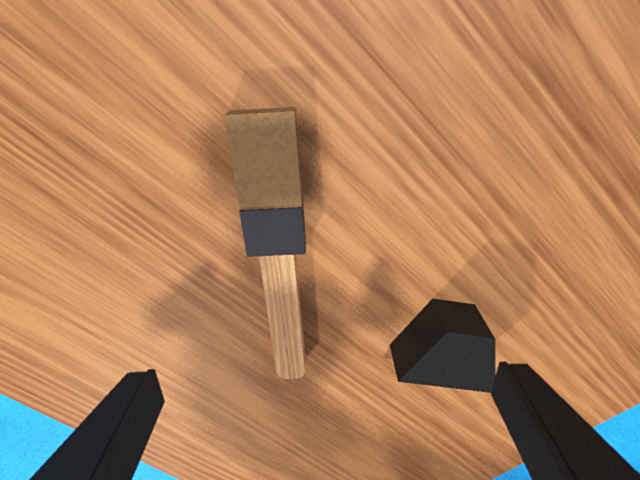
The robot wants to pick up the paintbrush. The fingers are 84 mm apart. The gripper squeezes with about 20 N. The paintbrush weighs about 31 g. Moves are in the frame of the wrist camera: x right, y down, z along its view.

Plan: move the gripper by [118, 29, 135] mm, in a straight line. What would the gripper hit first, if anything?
The trapezoidal block
